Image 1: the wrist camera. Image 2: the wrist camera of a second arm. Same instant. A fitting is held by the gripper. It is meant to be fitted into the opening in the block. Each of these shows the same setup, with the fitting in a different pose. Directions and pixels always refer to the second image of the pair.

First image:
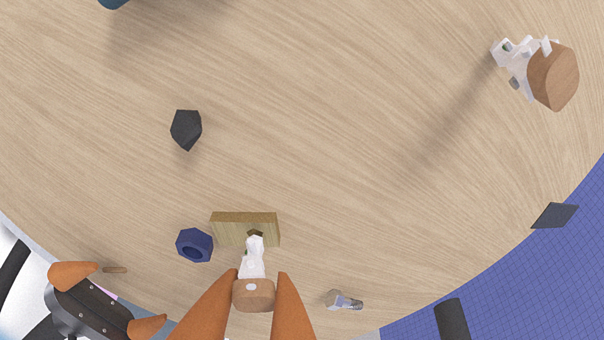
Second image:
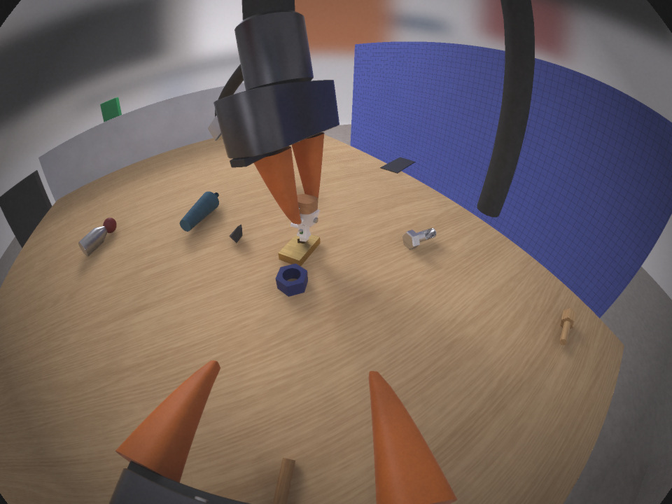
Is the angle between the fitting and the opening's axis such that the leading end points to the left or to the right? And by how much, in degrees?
4.2° left

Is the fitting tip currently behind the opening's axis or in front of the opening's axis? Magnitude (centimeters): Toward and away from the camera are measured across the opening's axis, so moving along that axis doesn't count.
0.1 cm in front

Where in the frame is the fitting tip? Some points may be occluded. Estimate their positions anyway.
(303, 239)

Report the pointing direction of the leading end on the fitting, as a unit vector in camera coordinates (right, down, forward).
[-0.08, 0.81, 0.58]

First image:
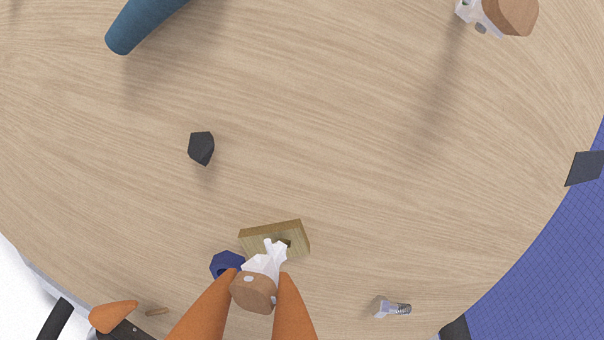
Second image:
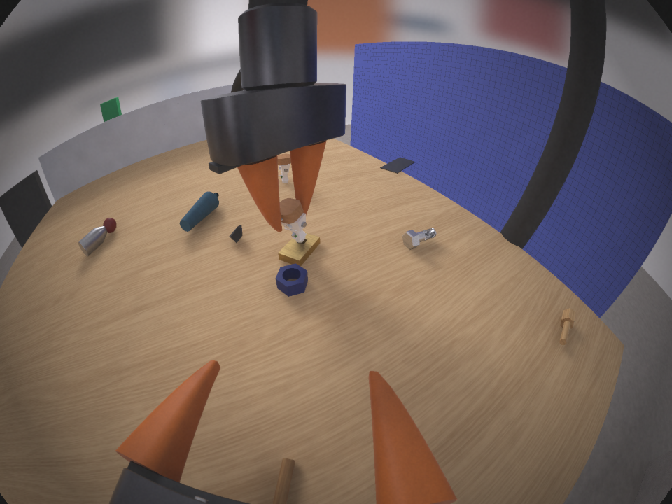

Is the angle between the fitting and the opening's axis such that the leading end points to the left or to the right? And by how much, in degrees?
13.7° right

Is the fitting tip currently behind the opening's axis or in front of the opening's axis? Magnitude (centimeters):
0.1 cm in front

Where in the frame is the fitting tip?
(300, 239)

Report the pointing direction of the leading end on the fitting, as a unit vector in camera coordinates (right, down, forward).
[0.20, 0.62, 0.76]

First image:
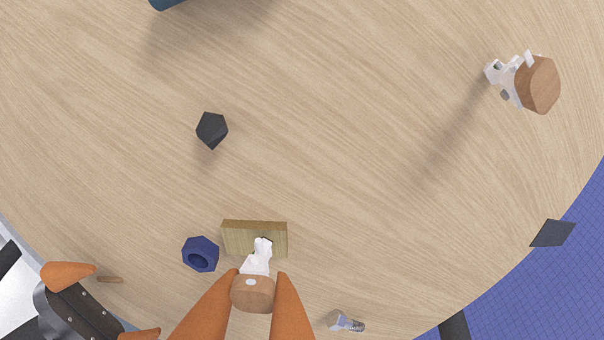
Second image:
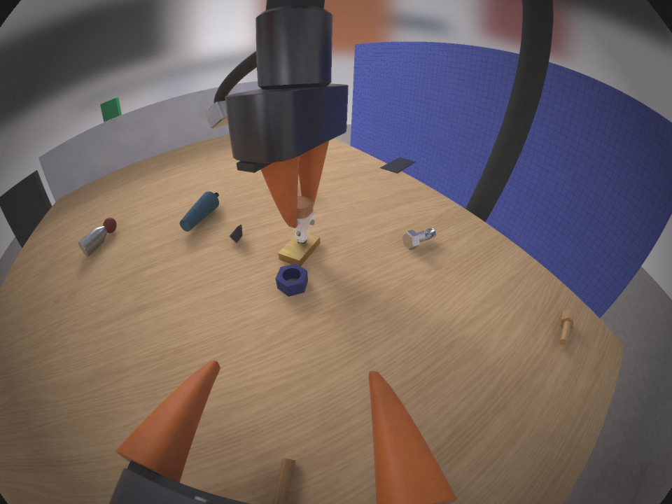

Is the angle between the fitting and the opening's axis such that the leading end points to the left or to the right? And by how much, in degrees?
0.0°

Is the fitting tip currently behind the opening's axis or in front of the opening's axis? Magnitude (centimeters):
0.0 cm

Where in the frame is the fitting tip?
(301, 240)

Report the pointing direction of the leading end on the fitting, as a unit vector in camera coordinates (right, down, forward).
[-0.02, 0.74, 0.67]

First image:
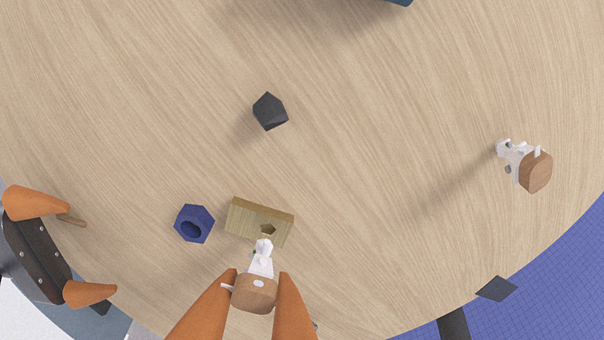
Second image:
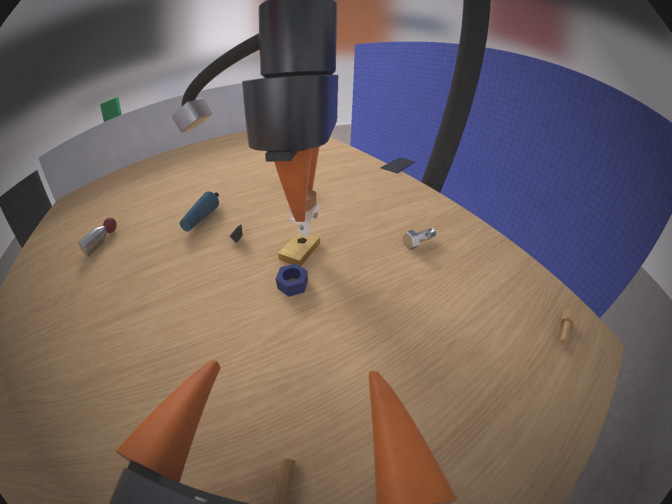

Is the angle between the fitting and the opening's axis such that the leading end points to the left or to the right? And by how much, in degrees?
0.1° right

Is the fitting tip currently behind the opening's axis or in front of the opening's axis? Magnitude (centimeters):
0.2 cm in front

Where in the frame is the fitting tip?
(304, 234)

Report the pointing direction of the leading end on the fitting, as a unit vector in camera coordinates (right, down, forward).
[-0.02, 0.74, 0.67]

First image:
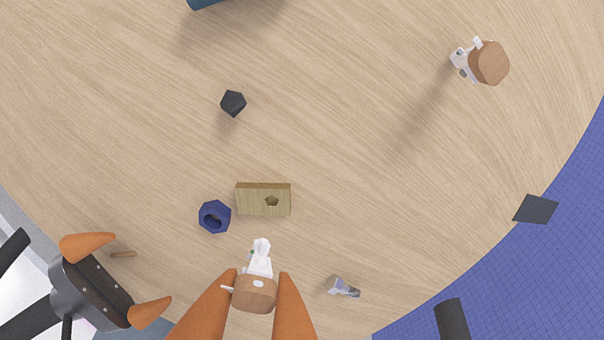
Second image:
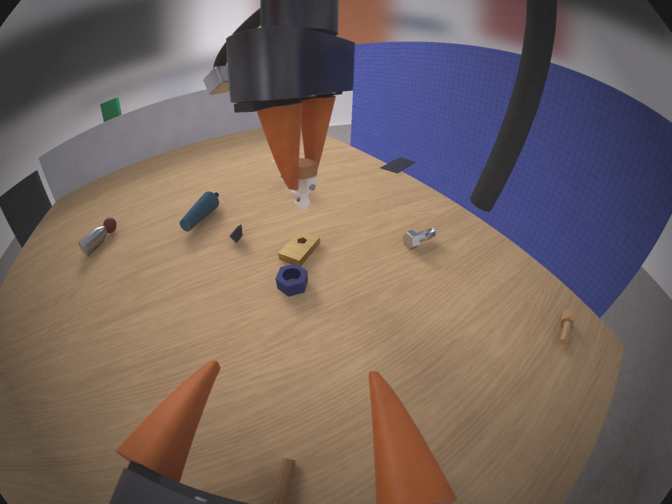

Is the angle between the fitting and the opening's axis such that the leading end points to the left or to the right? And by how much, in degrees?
2.4° left

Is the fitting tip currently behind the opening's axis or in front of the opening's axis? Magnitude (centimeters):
0.3 cm in front

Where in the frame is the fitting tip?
(302, 208)

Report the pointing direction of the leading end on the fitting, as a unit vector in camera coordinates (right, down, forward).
[-0.06, 0.76, 0.64]

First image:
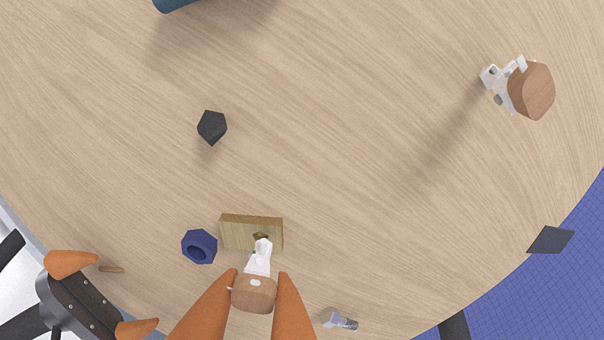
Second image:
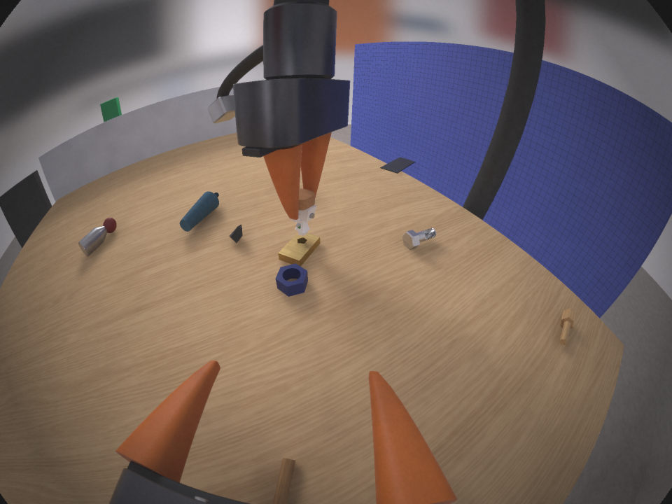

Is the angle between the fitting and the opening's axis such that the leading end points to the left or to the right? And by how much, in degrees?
0.9° left

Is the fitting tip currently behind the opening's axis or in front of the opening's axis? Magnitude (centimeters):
0.4 cm behind

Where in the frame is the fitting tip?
(302, 233)

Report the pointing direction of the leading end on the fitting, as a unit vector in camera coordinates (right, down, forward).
[-0.03, 0.76, 0.64]
